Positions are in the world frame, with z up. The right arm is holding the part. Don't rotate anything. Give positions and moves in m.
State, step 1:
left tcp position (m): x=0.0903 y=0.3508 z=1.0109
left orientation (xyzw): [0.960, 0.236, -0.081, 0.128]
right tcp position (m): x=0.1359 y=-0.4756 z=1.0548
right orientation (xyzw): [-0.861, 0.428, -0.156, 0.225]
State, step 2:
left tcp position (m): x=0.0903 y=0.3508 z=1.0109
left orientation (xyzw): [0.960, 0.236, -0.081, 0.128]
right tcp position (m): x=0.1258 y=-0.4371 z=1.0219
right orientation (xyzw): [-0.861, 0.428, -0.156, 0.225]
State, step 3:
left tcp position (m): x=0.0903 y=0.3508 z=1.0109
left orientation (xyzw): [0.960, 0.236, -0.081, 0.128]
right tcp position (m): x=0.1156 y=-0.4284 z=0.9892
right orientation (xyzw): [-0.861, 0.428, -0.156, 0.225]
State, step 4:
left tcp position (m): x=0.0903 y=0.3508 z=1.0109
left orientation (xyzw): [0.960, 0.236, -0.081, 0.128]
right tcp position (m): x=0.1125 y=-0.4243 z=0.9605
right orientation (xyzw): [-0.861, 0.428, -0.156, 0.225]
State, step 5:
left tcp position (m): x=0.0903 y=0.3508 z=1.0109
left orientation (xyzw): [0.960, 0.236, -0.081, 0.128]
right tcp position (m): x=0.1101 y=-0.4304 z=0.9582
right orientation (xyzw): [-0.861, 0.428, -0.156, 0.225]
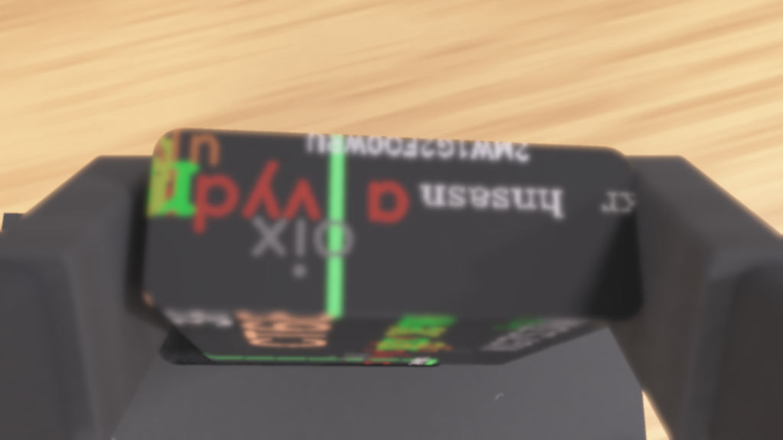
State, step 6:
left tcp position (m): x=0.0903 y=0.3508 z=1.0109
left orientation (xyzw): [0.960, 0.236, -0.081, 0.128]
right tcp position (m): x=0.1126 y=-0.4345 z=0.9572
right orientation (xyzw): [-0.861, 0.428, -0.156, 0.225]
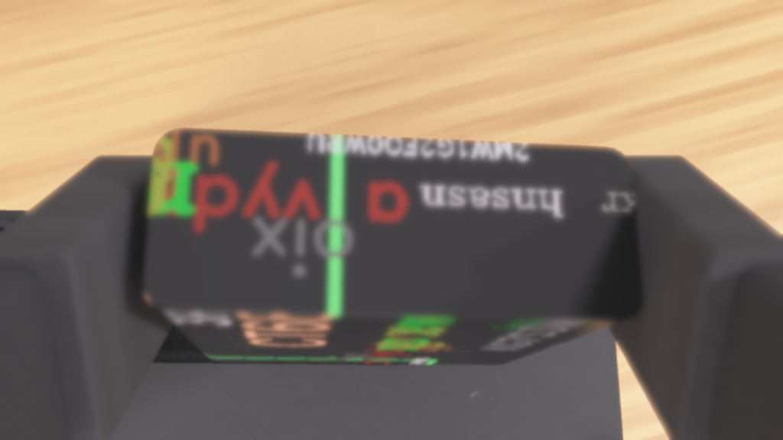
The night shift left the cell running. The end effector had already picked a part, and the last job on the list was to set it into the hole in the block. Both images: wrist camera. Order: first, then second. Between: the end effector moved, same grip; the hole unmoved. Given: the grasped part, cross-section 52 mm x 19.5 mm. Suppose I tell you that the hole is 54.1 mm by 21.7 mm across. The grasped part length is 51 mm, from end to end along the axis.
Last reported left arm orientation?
[0.960, 0.236, -0.081, 0.128]
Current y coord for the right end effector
-0.4345 m
